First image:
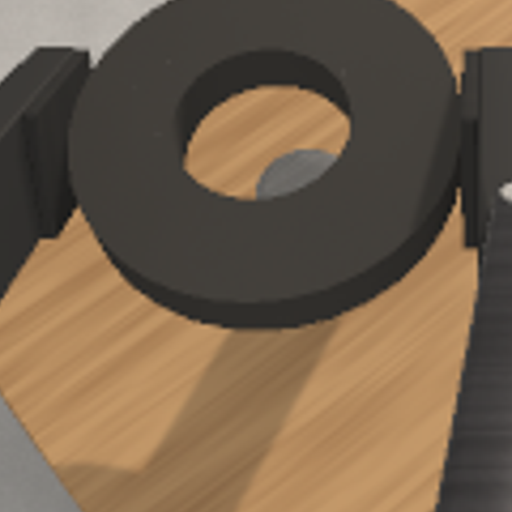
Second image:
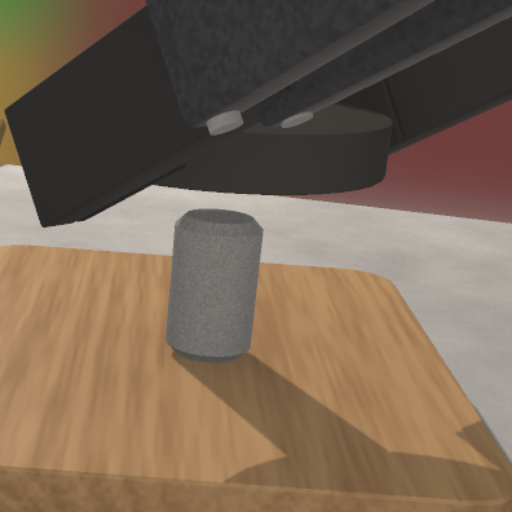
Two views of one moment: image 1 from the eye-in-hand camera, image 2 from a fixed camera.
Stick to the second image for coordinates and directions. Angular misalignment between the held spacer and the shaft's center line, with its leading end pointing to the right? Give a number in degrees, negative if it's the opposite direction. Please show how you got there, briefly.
Leading end at [219, 160]
10 mm back along its center line: [224, 106]
If it were straight, that would be at [224, 106]
The difference has a component of 0.2 px to the left
At about 5.46 px/mm, that's 0.2 / 5.46 = 0.0 mm
Its back end leans asin(0.0 / 10) = 0° that way
So: 0
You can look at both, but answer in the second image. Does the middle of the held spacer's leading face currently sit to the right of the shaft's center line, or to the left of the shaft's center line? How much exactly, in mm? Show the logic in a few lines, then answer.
Leading end at [219, 160], shaft at [220, 216]
Gap along the axis ≈ 11.2 mm
Pushed straight on, it lands at [213, 219]
Its miss has a component of 6.3 px to the left
Scale that way ≈ 5.23 px/mm
Offset = 6.3 / 5.23 = 1.2 mm
So: Left, 1.2 mm
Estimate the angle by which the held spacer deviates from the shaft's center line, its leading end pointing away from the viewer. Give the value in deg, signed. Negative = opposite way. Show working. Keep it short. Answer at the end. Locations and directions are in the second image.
If it were straight, the held spacer would be seen about 81° from end-on
It's seen about 80° from end-on
Its back end leans 81 - 80 = 1° toward the viewer, so its leading end points away from the viewer
So: 1
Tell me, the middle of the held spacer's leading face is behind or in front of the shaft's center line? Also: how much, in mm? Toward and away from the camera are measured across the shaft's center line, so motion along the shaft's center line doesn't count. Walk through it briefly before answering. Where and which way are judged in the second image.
The second image: leading end at [219, 160], shaft at [220, 216]
The first image: leading end at [270, 156], shaft at [304, 184]
Let g be the gap along the axis, d the offset away from the second image's camera, and s the offset to the right in the second image
s ≈ -1.2 mm
In the second image it looks 10.1 mm out along the axis: 0.98 g + 0.21 d = 10.1
In the first image it looks -4.1 mm across the axis (right is positive): 0.92 d + 0.4 s = -4.1
Solving: g = 11.1 mm, d = -3.9 mm
So: In front, 3.9 mm
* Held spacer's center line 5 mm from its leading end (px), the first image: [265, 138]
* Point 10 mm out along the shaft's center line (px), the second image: [225, 164]
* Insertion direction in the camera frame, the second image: [-0.07, 0.93, 0.37]
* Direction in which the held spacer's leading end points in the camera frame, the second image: [-0.06, 0.93, 0.37]
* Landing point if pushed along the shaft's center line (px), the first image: [280, 192]
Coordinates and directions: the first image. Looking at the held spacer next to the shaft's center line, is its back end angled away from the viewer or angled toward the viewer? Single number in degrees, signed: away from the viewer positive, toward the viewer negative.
0
